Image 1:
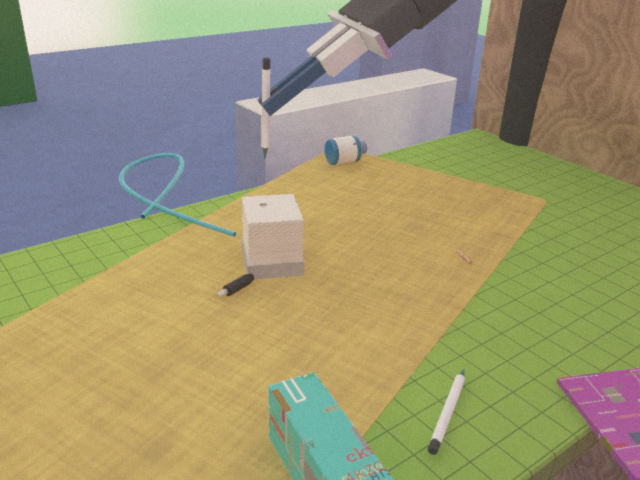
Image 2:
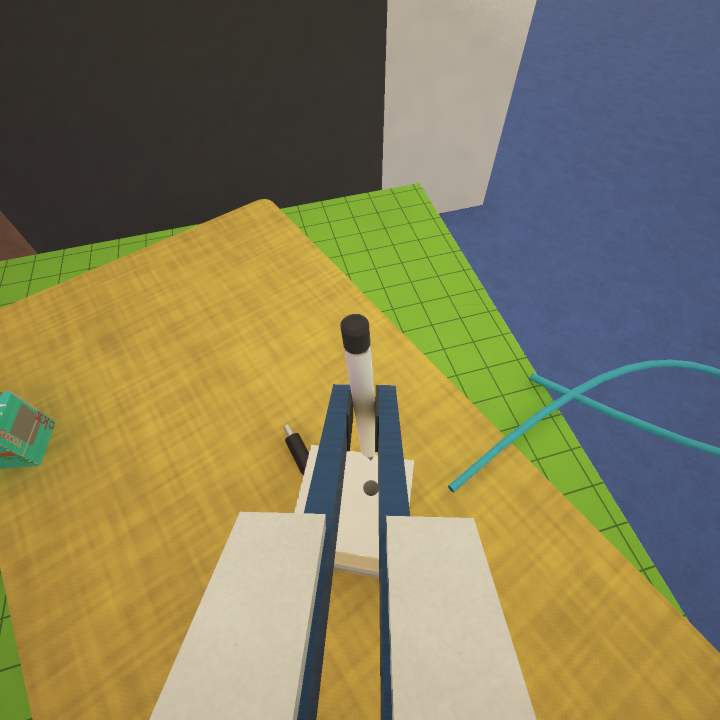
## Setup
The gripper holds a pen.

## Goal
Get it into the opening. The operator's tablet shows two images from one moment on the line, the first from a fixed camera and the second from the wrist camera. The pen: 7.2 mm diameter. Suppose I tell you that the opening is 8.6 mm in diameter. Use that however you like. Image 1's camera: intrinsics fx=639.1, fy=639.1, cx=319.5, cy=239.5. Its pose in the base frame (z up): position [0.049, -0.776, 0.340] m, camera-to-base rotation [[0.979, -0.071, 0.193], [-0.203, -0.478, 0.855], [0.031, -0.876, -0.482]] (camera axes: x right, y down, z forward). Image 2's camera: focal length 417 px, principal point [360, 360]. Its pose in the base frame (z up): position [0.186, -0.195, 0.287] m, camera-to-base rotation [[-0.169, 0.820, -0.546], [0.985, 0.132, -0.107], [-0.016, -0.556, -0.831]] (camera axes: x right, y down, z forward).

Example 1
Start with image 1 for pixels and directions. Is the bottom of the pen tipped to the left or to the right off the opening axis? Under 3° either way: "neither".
neither
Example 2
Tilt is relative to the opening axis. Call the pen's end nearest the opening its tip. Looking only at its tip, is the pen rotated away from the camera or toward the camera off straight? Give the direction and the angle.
Away from the camera, 2°
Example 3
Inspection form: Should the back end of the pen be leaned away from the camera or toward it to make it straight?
The back end should be leaned 2° away from the camera.
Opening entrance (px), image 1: [263, 204]
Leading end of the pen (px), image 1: [265, 159]
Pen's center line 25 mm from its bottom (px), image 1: [265, 134]
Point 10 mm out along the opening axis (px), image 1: [263, 195]
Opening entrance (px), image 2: [370, 487]
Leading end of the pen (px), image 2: [370, 460]
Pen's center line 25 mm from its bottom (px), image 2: [368, 437]
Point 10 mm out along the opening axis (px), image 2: [371, 482]
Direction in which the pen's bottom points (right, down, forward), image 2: [0.06, 0.55, 0.83]
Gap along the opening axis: 48.1 mm
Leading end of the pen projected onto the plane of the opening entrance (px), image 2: [370, 492]
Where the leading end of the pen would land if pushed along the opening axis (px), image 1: [265, 204]
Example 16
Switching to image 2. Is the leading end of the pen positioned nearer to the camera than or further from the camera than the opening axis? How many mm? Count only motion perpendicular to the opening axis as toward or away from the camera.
2.3 mm nearer
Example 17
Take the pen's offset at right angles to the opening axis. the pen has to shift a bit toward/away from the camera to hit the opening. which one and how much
away, 2.3 mm
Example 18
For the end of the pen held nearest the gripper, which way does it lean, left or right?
left
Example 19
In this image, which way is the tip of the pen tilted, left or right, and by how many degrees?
Right, 3 degrees
